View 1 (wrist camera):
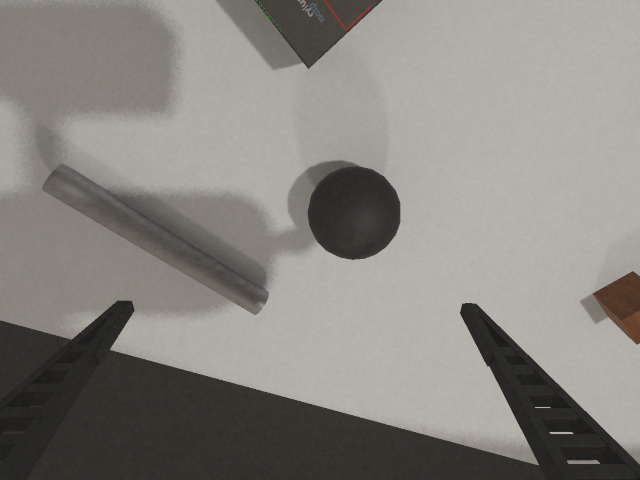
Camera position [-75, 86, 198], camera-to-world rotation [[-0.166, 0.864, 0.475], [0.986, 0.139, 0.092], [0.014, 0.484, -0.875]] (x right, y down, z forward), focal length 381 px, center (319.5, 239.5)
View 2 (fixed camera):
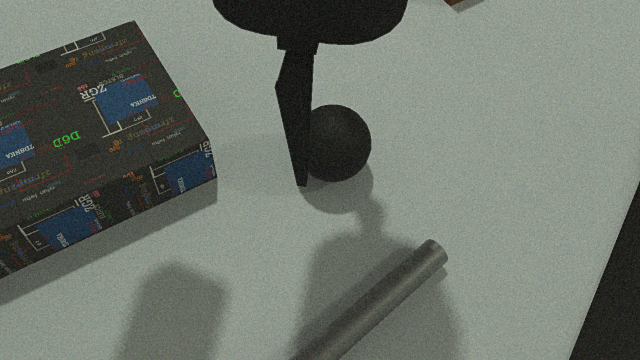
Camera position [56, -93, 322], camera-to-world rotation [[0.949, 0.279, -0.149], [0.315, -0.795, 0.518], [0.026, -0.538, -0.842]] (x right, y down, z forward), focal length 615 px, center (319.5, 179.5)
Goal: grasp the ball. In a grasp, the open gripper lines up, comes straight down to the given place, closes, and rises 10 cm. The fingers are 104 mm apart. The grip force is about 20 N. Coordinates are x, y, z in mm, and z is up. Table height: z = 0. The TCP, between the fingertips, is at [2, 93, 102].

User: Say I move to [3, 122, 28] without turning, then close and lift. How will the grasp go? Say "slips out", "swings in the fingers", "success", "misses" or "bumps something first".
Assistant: success

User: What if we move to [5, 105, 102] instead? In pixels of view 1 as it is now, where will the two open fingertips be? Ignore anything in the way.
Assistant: [172, 316] and [492, 319]

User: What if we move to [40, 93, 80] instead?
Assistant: [161, 344] and [412, 346]

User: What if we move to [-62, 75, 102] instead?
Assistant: [36, 76] and [483, 85]

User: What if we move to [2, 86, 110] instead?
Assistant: [96, 320] and [447, 323]

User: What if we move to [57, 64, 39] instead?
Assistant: [133, 304] and [333, 305]
